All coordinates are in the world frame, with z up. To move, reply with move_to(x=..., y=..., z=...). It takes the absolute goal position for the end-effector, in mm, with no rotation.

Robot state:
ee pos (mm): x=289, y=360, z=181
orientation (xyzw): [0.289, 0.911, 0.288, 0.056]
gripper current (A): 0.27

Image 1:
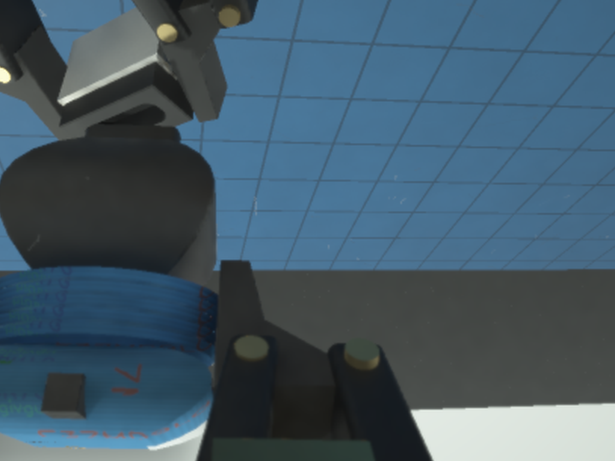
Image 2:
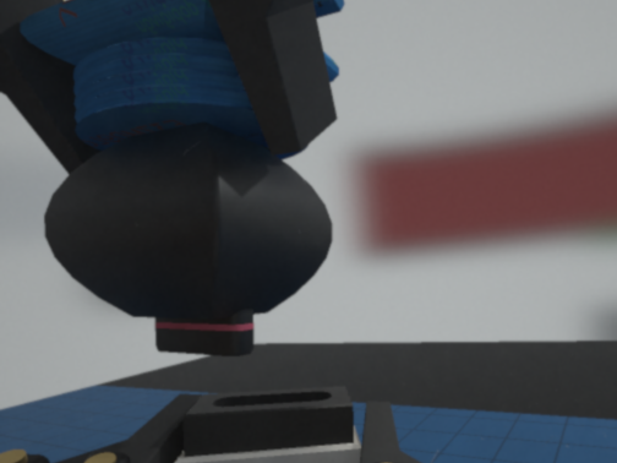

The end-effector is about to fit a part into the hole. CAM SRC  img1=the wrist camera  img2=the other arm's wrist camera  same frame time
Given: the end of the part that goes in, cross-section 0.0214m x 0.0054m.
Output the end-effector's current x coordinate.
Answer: 289 mm
